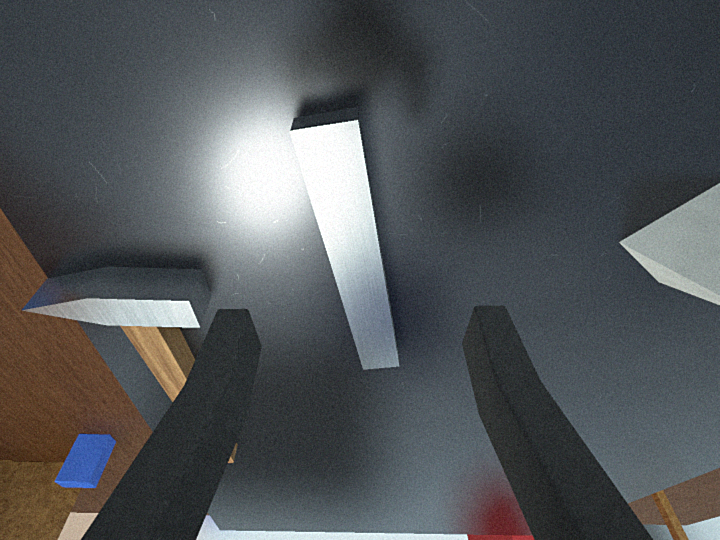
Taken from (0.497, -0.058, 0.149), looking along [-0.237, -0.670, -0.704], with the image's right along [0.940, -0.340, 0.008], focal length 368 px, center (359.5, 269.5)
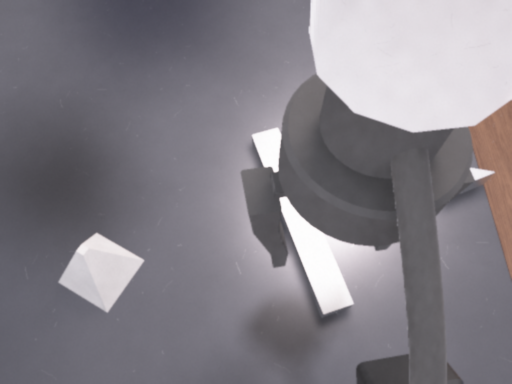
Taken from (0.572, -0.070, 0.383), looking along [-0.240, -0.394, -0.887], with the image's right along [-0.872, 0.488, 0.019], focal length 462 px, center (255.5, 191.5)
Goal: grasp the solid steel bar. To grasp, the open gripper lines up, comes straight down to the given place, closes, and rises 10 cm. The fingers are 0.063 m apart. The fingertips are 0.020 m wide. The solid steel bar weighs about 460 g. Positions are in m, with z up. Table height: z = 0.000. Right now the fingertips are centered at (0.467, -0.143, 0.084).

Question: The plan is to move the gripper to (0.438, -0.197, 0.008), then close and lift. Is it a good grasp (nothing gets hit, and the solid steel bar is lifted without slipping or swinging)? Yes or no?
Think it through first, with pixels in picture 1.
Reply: Open fingertips: (286, 280) and (398, 279)
Their height above the table: 0.008 m
Way in: clear.
The fingers overlap it by 0.005 m from their tips.
Width at the pads: 0.027 m
Once gripped, the pads press on it head-on.
Weight: about 460 g
Center of mass: (361, 276), 0.001 m horizontally from the middle of where it's gripped
The pads can hold that.
Answer: Yes

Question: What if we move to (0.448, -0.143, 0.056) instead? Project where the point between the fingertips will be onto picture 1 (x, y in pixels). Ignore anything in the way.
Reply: (310, 276)

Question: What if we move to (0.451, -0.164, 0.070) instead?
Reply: (338, 337)
